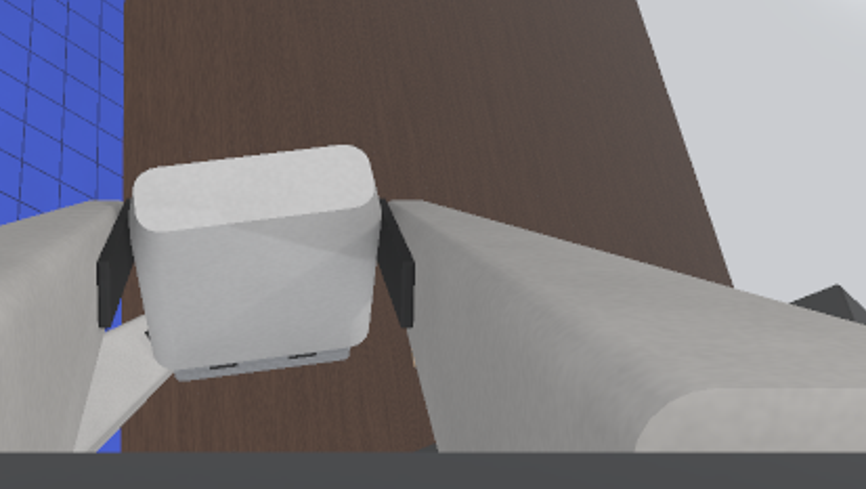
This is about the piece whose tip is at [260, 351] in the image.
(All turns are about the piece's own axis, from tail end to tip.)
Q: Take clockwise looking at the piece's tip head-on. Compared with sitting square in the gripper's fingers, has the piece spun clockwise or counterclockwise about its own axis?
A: clockwise
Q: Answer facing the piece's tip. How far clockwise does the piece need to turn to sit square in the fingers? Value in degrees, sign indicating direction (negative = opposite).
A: -8
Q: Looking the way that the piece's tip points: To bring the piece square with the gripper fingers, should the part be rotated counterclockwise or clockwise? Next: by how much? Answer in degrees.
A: clockwise, 8°
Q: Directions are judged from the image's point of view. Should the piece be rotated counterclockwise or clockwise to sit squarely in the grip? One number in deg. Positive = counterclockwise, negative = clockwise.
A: -8
